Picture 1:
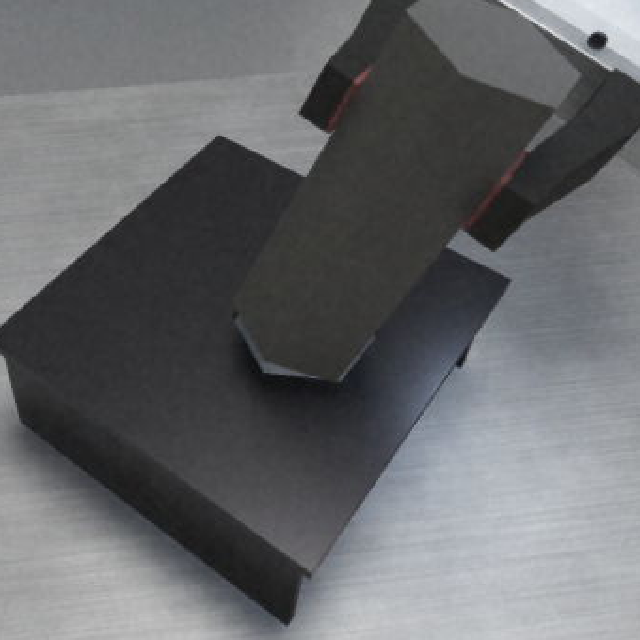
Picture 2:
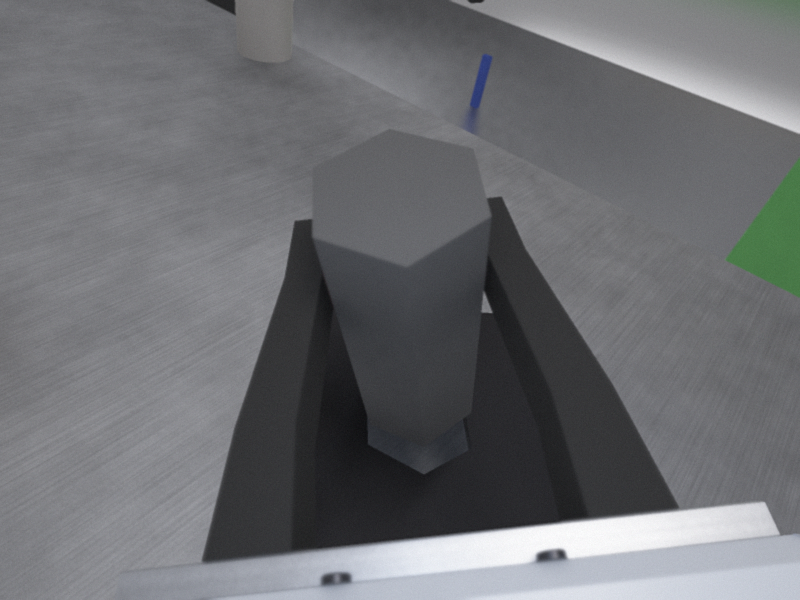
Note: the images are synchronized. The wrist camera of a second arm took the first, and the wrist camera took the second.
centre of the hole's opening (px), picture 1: (304, 323)
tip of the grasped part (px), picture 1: (299, 321)
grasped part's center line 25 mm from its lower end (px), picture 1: (338, 265)
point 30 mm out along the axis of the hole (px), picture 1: (315, 256)
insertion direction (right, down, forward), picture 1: [0.01, 0.70, 0.72]
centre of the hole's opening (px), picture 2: (418, 420)
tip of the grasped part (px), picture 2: (417, 391)
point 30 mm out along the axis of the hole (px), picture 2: (435, 367)
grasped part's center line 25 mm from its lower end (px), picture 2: (414, 358)
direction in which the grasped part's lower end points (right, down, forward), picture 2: [0.08, 0.56, 0.82]
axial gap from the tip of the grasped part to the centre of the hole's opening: 0.88 cm
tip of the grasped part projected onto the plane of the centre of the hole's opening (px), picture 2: (413, 406)
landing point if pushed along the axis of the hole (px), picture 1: (297, 339)
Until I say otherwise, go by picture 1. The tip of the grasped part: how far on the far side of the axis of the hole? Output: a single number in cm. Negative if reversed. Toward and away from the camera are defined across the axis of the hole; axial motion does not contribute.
-0.63
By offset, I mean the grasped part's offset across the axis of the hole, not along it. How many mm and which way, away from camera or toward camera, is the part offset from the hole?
6.3 mm toward the camera.
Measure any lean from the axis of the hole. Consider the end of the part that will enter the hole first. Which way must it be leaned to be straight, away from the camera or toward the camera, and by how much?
Away from the camera, 5°
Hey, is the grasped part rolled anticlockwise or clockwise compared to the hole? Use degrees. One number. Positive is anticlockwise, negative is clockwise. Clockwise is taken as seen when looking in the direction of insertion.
+2
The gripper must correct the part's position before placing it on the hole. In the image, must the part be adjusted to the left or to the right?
To the right
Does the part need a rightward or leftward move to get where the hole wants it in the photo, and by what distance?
Rightward, 1.5 mm
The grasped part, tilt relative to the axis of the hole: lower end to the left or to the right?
left
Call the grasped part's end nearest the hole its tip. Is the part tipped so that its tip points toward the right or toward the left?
Its tip points toward the left.
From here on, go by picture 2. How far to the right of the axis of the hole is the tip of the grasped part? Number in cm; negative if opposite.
-0.34
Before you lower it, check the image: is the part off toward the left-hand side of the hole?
Yes
